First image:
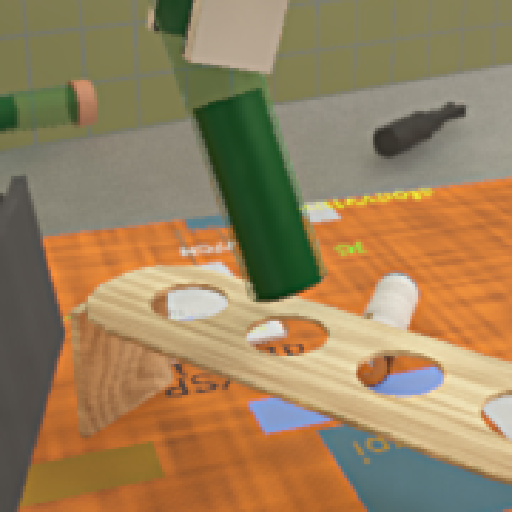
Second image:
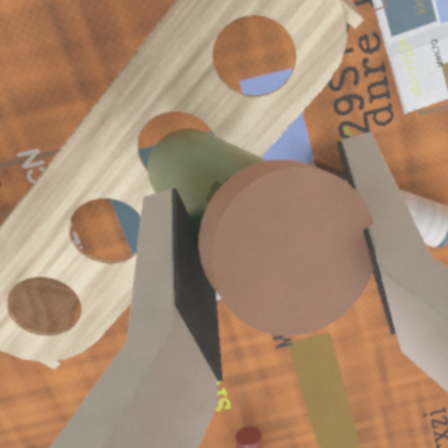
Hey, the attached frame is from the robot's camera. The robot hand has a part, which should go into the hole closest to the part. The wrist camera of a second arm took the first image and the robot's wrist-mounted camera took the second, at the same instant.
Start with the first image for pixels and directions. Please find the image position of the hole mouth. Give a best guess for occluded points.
(287, 334)
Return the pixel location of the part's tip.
(289, 288)
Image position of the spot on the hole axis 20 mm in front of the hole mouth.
(287, 259)
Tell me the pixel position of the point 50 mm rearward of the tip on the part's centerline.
(224, 91)
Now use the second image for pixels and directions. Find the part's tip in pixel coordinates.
(188, 168)
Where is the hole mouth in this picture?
(177, 148)
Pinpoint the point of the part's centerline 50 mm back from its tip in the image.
(235, 204)
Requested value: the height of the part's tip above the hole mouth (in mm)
11 mm
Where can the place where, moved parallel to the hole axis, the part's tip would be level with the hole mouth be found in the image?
(190, 150)
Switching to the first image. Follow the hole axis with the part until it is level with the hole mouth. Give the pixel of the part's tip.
(289, 327)
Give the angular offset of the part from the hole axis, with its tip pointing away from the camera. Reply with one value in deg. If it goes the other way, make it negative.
-12
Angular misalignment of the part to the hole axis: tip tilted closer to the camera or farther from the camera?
Closer
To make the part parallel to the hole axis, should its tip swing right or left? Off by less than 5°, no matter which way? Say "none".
Left
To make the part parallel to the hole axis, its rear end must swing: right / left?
Right
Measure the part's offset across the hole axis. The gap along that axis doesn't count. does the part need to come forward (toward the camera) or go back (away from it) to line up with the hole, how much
forward, 3 mm
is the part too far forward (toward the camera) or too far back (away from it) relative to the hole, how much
too far back, 3 mm
